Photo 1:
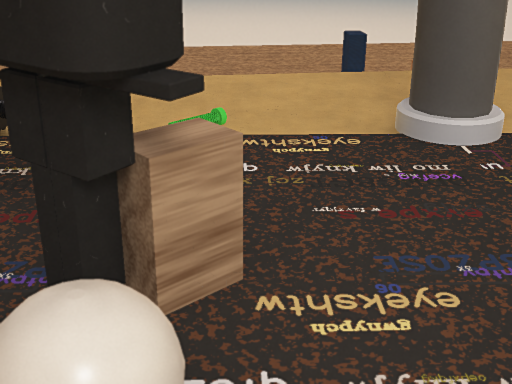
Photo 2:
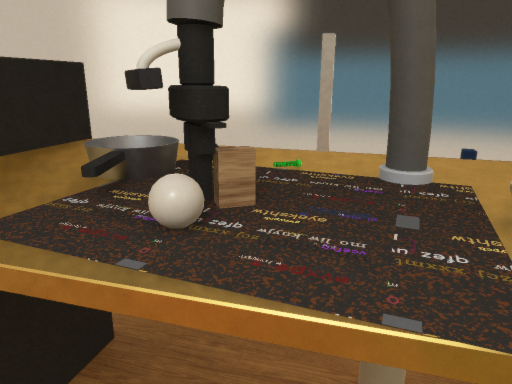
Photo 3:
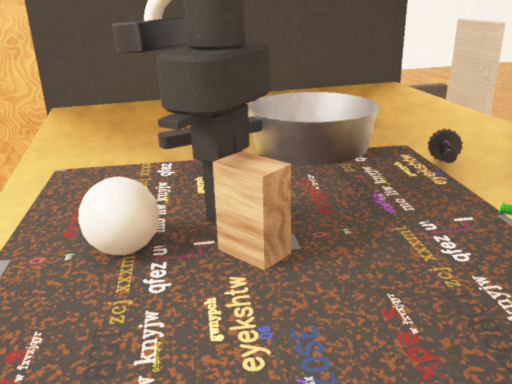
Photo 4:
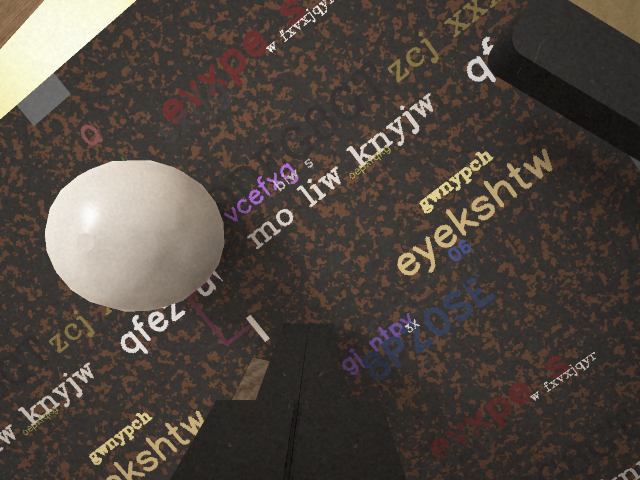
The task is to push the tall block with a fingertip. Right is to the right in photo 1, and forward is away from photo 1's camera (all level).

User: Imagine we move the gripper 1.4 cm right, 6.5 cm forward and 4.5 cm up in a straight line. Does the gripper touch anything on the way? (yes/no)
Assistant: yes
